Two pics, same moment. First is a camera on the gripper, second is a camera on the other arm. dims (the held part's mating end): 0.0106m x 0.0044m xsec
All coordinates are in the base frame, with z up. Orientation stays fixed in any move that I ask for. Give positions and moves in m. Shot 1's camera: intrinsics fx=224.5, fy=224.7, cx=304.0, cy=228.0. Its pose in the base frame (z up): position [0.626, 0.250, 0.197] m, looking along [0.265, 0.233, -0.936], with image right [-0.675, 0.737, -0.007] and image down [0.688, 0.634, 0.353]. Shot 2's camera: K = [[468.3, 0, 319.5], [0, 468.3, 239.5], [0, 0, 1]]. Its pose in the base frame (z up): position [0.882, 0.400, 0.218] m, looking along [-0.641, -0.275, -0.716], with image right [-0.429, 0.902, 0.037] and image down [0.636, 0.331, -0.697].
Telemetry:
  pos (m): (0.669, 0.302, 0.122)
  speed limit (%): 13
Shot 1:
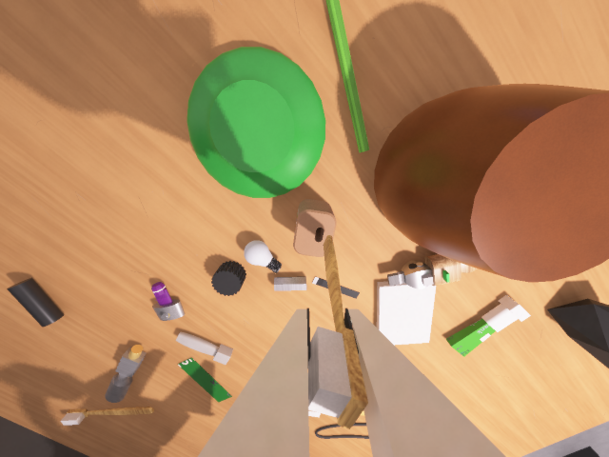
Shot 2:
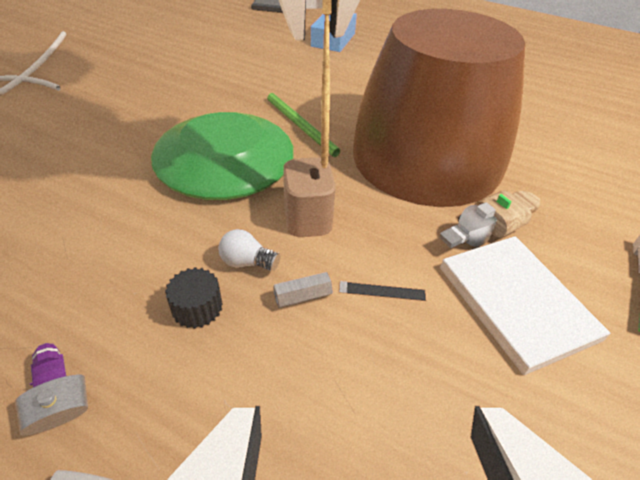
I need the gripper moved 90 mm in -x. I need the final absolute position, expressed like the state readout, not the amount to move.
(0.579, 0.302, 0.122)
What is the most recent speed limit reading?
13%
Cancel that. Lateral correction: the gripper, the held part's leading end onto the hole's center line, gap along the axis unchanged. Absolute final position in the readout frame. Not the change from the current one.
(0.672, 0.297, 0.122)
